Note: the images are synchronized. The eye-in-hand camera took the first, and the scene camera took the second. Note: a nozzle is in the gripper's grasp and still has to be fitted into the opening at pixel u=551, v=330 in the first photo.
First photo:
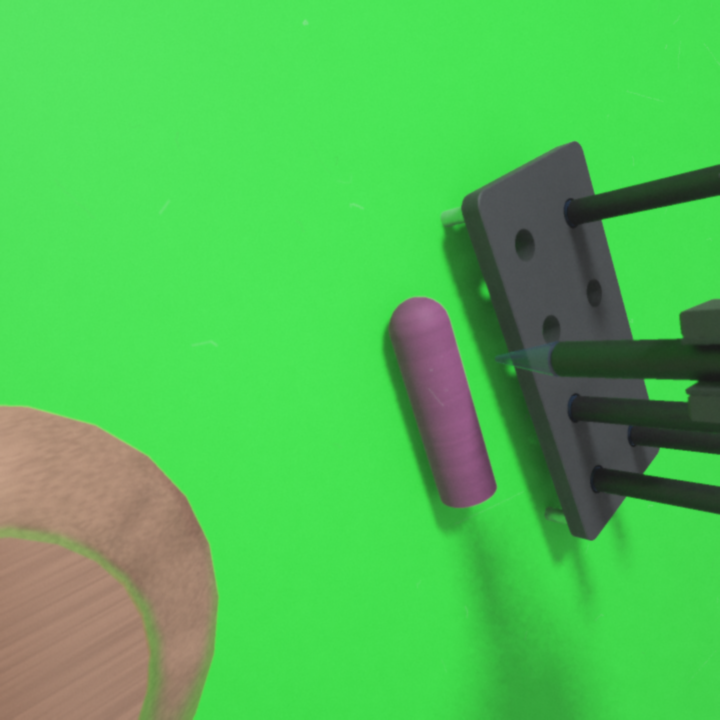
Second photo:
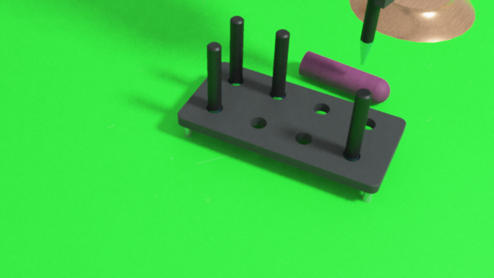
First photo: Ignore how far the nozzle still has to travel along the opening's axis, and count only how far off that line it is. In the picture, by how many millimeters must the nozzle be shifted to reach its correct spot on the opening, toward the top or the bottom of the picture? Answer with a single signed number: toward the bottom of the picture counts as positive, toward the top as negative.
-7.8 mm
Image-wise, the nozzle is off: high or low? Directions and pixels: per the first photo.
Low
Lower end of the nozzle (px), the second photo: [362, 64]
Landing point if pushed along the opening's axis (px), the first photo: [466, 359]
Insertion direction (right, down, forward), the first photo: [-0.61, 0.00, 0.79]
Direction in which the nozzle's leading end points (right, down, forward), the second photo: [-0.04, 0.72, 0.70]
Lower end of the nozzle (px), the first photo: [497, 359]
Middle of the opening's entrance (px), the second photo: [321, 108]
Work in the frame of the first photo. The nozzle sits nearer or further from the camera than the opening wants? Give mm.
Nearer, 40.2 mm.
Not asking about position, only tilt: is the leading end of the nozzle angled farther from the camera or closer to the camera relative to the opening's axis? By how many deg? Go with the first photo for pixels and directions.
1 degree farther
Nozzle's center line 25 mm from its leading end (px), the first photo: [585, 359]
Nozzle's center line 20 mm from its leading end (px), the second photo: [367, 38]
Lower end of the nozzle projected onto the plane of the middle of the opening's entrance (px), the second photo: [359, 77]
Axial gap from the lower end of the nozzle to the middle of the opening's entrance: 10.3 mm
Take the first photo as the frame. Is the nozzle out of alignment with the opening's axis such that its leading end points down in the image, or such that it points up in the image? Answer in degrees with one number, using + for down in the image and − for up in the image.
0
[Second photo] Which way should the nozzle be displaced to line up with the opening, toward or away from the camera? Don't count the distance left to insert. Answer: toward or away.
toward
